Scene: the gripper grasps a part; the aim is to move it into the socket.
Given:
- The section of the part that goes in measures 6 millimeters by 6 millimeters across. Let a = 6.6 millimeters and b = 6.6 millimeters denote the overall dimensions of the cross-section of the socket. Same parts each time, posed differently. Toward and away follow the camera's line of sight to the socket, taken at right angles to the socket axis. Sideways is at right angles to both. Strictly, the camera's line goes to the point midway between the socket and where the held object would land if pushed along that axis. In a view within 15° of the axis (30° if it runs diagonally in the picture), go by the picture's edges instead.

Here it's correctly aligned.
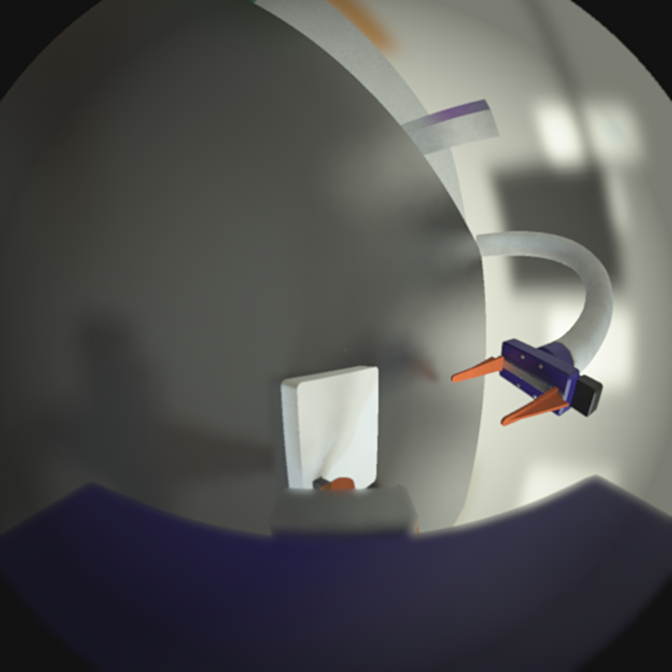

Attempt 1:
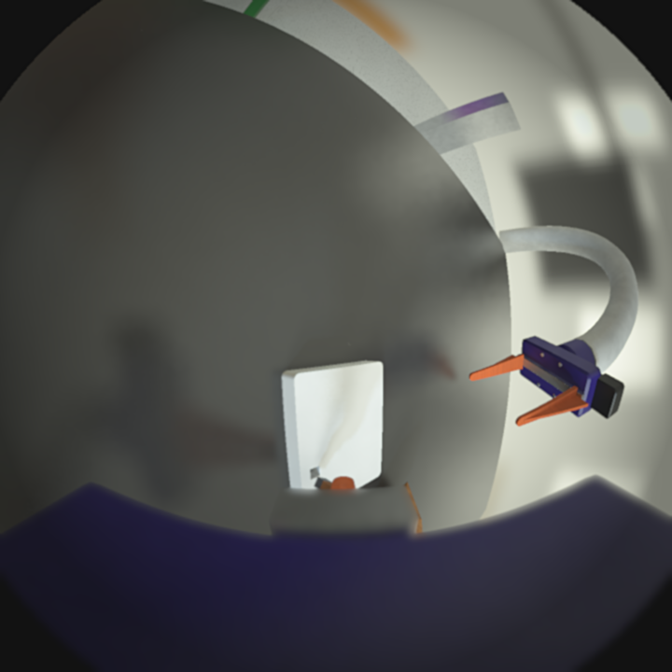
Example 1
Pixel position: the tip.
(319, 482)

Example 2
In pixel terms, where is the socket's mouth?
(315, 472)

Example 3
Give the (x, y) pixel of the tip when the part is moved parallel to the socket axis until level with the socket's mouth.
(313, 478)

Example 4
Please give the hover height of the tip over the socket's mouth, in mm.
5.4 mm

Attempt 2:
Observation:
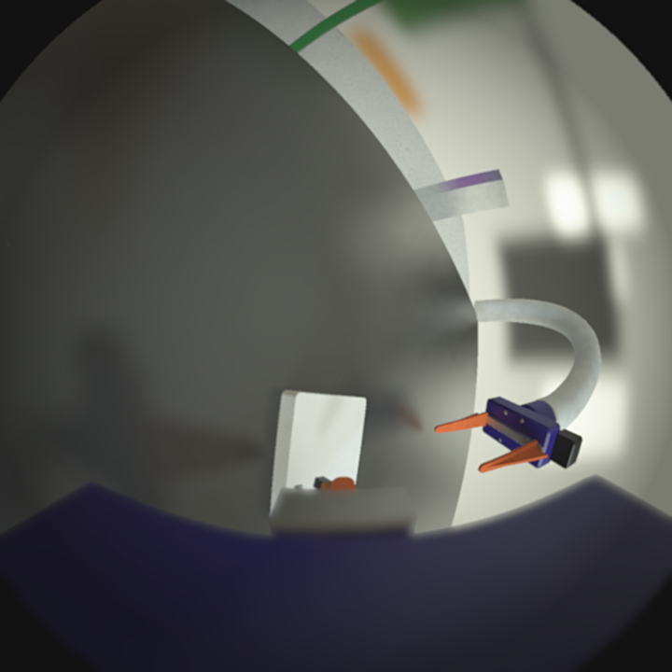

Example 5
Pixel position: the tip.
(317, 481)

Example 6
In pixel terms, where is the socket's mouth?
(298, 489)

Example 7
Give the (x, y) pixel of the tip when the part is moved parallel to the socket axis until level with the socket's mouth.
(300, 473)

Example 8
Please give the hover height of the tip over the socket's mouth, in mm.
13.2 mm

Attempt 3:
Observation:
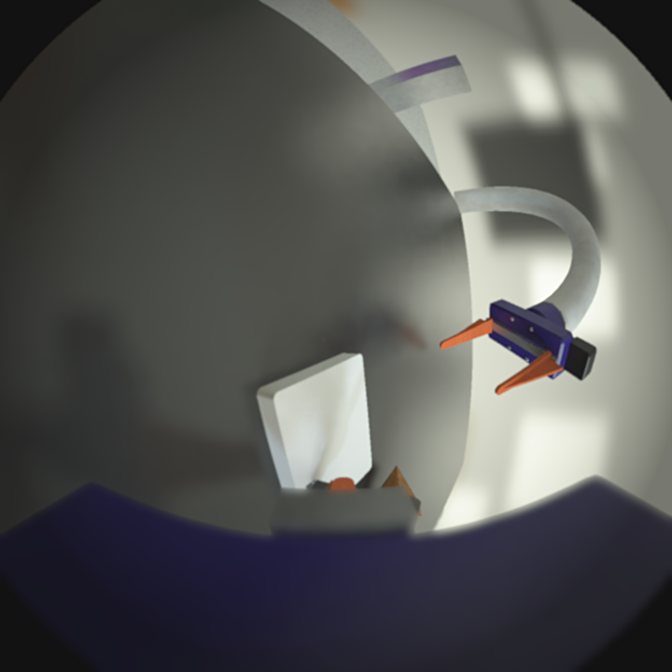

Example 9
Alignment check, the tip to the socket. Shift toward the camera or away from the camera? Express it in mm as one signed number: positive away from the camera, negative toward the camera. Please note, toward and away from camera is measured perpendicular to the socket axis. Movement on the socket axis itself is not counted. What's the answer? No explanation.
-0.8

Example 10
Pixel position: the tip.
(314, 486)

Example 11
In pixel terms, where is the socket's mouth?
(311, 487)

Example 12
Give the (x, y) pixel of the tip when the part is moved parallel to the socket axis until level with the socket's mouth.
(313, 486)

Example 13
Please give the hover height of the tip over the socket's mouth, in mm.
1.1 mm

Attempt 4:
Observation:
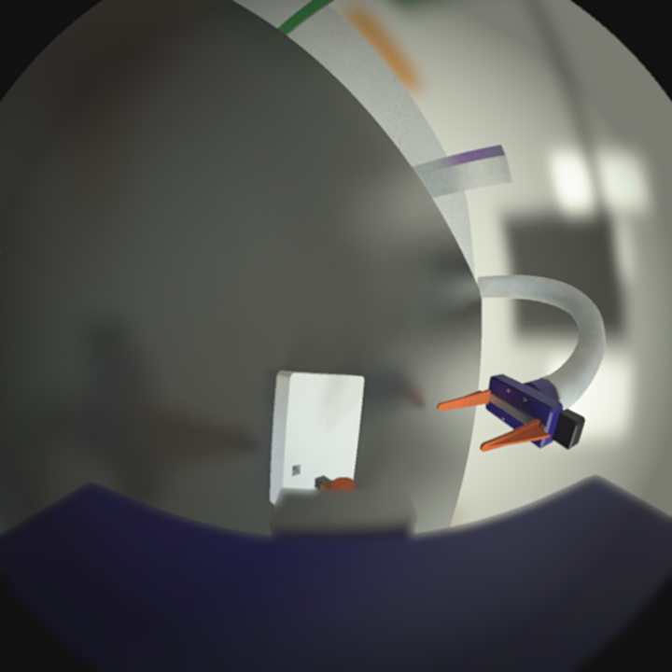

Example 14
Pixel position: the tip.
(318, 480)

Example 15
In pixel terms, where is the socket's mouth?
(296, 470)

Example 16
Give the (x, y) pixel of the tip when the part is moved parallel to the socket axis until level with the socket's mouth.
(296, 469)

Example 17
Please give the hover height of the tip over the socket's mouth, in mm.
17.9 mm

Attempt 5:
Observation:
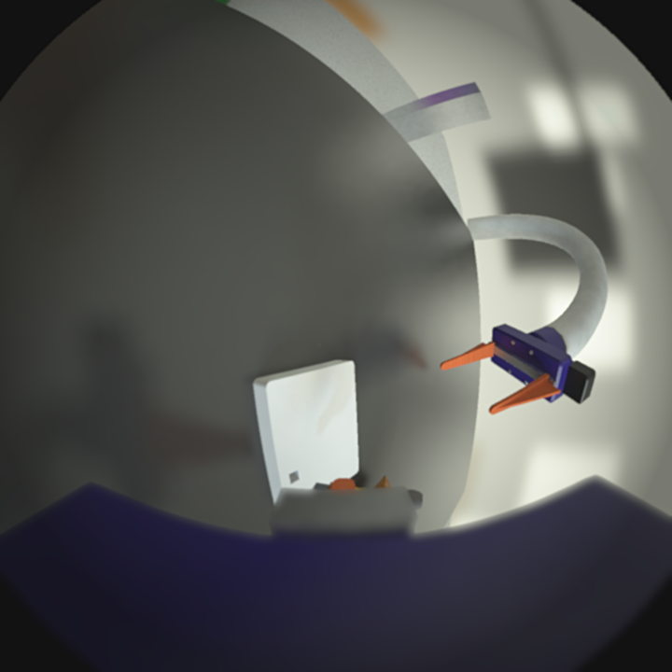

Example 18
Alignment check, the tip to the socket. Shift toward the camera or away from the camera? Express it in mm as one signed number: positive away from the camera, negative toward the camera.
0.9

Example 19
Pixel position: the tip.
(314, 489)

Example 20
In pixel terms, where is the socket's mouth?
(294, 476)

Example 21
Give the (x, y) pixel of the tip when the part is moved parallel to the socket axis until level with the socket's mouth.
(292, 477)

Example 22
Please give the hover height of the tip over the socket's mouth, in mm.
17.0 mm

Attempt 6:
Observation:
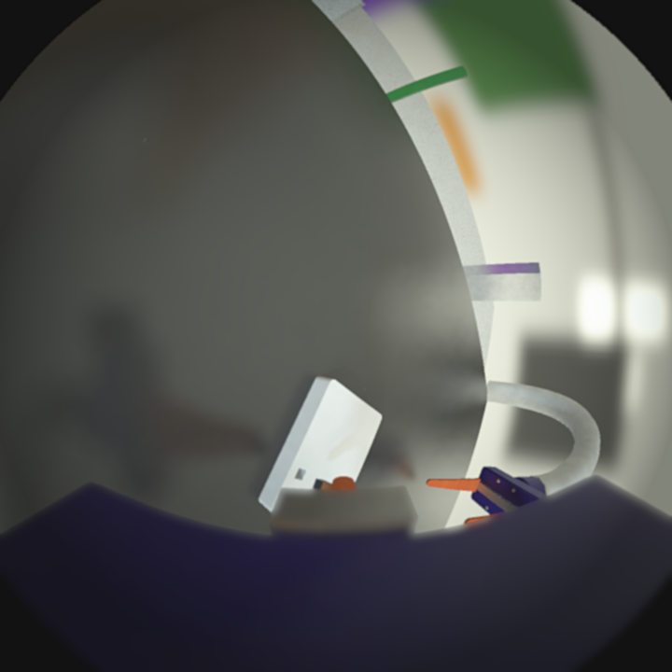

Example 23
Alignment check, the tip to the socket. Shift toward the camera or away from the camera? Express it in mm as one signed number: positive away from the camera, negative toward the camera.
-1.8

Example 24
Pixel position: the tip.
(317, 483)

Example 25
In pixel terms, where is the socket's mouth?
(300, 474)

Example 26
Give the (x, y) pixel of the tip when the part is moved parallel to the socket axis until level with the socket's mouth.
(303, 474)

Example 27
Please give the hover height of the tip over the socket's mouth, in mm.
11.8 mm

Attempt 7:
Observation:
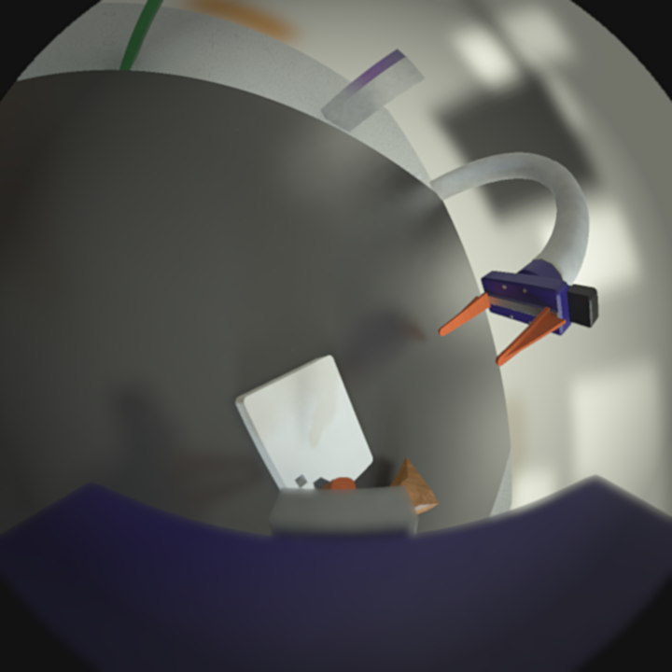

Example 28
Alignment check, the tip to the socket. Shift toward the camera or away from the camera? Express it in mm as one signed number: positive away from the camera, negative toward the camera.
-1.2

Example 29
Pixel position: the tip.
(317, 483)

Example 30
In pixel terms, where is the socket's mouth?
(301, 480)

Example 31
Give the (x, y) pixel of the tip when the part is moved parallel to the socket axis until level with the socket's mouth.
(303, 479)

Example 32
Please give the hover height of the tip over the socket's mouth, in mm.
12.3 mm
